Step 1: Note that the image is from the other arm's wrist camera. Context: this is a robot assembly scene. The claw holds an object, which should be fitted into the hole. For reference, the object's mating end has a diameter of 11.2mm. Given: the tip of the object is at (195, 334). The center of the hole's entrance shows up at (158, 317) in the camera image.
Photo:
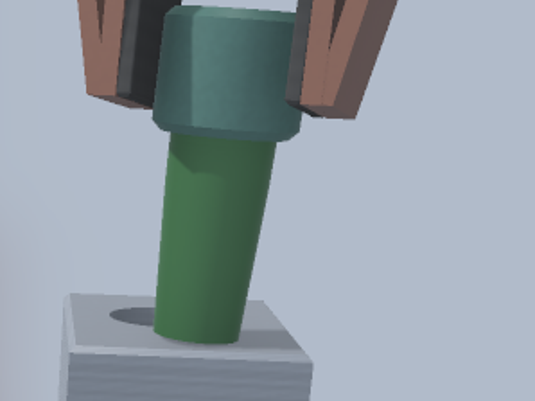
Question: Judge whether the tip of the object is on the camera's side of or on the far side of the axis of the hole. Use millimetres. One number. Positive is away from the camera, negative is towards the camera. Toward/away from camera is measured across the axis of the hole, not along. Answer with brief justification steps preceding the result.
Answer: Tip at (195, 334), hole at (158, 317)
Gap along the axis ≈ 0.4 mm
Pushed straight in, it lands at (195, 338)
Its miss has a component of 18.9 px towards the camera
Scale that way ≈ 1.71 px/mm
Offset = 18.9 / 1.71 = 11.1 mm
Answer: -11.1

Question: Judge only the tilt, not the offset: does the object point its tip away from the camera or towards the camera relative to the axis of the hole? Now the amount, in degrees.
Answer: 1° towards

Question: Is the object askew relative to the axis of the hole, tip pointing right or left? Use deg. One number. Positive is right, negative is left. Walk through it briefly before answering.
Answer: Tip at (195, 334)
30 mm back along its center line: (234, 59)
If it were straight, that would be at (219, 58)
The difference has a component of 14.6 px right
At about 9.61 px/mm, that's 14.6 / 9.61 = 1.5 mm
Its back end leans asin(1.5 / 30) = 3° that way, so its tip points left
Answer: -3
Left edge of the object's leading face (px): (153, 330)
